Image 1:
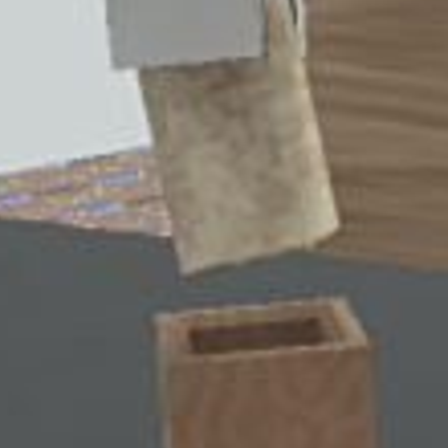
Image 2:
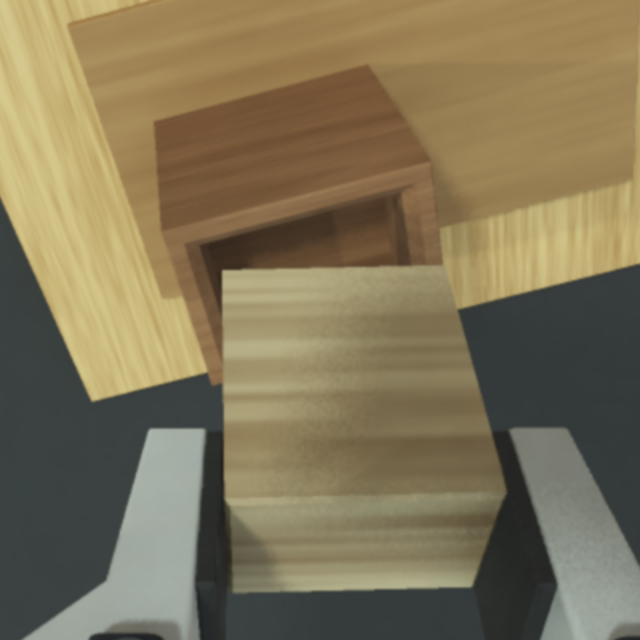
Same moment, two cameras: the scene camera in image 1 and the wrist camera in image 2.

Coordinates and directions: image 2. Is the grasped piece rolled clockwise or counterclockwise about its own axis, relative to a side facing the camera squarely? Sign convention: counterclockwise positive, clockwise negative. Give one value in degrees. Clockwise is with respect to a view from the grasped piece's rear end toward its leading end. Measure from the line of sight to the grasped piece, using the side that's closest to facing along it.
-9

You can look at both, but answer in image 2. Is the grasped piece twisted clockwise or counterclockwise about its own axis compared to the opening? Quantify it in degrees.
Clockwise, 12 degrees

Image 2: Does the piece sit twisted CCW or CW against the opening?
It sits twisted 12° CW.

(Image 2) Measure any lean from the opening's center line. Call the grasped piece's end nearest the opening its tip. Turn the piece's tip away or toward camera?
away

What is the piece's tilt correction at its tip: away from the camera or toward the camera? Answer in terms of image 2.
The tip needs 8° away from the camera.

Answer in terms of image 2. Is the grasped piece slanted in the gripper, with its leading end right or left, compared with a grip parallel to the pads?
Left

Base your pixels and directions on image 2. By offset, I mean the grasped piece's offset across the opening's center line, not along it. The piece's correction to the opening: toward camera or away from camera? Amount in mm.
Away from camera, 1.4 mm.

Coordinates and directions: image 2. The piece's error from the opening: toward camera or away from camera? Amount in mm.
Toward camera, 1.4 mm.

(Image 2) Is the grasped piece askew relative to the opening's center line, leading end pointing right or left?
Right
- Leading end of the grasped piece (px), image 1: (262, 252)
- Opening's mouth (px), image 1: (258, 328)
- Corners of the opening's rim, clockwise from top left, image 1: (184, 317), (318, 305), (335, 341), (195, 353)
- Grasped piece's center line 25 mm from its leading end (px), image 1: (226, 92)
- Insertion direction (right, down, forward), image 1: [0.09, 0.94, 0.33]
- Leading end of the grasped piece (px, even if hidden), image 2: (328, 317)
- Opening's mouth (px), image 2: (314, 282)
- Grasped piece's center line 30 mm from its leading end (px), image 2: (351, 490)
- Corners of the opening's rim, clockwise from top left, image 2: (200, 251), (404, 198), (420, 311), (232, 358)
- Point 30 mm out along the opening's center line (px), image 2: (354, 406)
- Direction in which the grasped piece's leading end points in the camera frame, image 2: [-0.02, -0.72, 0.70]
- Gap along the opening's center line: 11.8 mm
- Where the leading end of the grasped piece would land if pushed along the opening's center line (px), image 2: (314, 274)
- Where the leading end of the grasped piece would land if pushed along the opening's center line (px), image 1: (267, 328)
